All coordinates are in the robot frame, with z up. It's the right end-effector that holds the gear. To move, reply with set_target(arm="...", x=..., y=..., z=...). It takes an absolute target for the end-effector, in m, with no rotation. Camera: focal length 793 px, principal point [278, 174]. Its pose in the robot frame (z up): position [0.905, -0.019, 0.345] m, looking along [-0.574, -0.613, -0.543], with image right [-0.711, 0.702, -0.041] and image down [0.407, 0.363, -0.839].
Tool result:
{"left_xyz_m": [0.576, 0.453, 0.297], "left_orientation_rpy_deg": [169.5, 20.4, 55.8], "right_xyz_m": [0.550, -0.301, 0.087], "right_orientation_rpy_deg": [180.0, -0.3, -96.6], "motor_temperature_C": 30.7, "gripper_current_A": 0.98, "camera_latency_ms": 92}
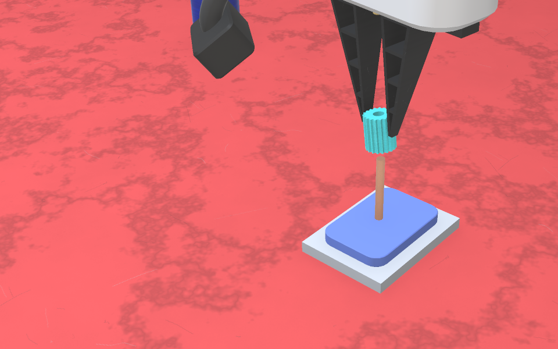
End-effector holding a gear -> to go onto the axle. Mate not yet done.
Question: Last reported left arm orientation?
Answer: [169.5, 20.4, 55.8]

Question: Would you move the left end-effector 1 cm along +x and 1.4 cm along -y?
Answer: set_target(arm="left", x=0.586, y=0.439, z=0.297)
